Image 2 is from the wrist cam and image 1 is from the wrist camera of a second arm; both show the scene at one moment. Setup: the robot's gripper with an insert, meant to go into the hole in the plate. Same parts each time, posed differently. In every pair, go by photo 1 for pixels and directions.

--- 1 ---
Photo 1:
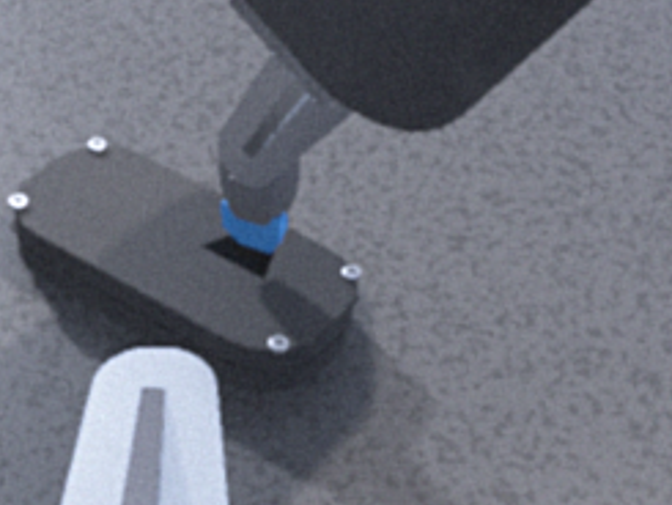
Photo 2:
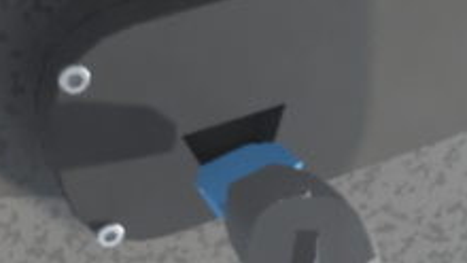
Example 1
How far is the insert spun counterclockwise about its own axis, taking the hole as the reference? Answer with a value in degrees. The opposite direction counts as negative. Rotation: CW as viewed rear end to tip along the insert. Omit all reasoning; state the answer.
0
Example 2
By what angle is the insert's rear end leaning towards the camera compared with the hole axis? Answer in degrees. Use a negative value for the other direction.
-10
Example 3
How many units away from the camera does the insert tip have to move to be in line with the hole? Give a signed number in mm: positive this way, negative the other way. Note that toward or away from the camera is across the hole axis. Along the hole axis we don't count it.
2.6
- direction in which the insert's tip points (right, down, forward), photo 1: [0.07, 0.77, 0.63]

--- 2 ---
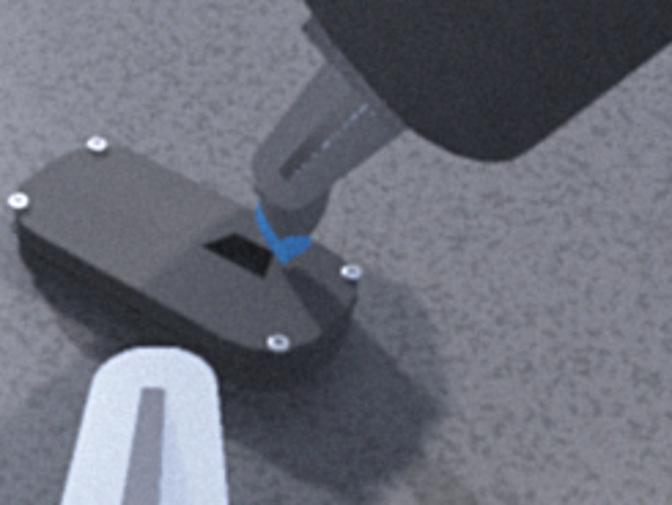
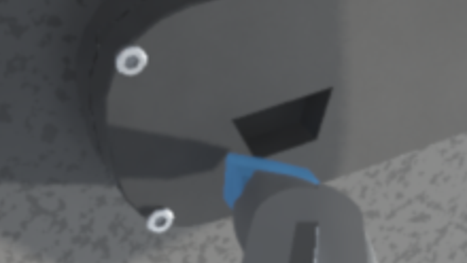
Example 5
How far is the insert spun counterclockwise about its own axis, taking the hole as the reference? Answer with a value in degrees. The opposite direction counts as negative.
-30
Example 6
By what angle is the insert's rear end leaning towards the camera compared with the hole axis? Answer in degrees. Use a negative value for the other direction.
0
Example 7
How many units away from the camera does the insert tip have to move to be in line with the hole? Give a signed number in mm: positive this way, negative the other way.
1.4
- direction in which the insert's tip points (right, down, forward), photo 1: [-0.04, 0.64, 0.77]

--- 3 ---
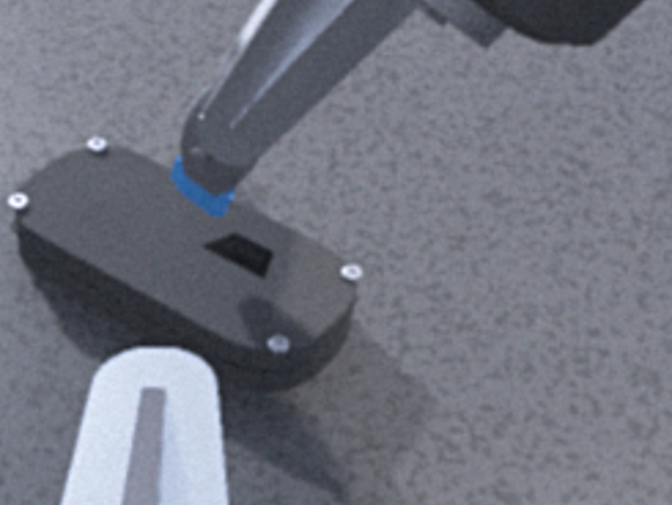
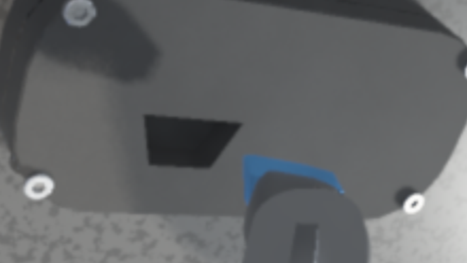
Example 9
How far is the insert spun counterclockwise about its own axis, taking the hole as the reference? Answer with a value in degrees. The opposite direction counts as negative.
0
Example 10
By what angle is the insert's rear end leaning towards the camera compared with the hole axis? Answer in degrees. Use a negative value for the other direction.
7
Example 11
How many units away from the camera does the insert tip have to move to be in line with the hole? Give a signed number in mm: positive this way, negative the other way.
-4.2
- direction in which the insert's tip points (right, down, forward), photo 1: [-0.18, 0.52, 0.83]
